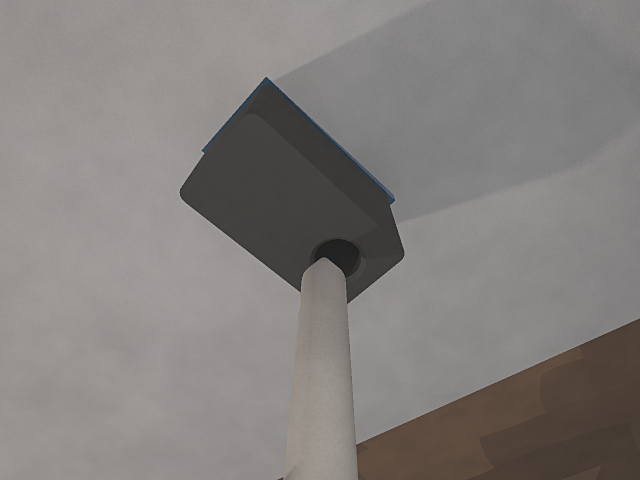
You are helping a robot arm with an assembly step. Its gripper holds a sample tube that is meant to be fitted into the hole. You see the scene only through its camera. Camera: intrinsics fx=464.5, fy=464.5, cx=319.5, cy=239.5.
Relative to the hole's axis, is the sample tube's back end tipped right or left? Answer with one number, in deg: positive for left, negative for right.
1

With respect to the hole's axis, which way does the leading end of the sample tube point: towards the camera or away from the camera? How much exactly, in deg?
away, 2°

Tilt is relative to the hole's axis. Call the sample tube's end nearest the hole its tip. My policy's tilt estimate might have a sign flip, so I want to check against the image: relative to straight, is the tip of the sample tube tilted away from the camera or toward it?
The tip is tilted away from the camera.

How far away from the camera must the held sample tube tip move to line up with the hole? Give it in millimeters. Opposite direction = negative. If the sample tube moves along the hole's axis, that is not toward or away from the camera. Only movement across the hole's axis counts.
0.5

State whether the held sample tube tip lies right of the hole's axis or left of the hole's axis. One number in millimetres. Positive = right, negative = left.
-5.0

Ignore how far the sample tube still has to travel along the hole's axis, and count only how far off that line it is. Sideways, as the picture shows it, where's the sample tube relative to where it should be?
Too far left

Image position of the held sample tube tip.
[323, 261]

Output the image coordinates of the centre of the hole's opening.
[337, 262]

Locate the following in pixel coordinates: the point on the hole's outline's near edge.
[337, 241]

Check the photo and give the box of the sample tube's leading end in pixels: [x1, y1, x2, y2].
[318, 257, 329, 266]

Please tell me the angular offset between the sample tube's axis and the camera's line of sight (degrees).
30°

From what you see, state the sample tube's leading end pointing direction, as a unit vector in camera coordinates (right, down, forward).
[0.01, -0.46, 0.89]

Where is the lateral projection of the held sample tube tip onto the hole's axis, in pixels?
[337, 262]

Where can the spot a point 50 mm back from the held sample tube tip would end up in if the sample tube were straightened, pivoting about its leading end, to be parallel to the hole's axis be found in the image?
[325, 359]

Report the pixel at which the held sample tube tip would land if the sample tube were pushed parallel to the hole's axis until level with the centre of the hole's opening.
[323, 261]

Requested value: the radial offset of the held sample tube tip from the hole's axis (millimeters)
5.1 mm
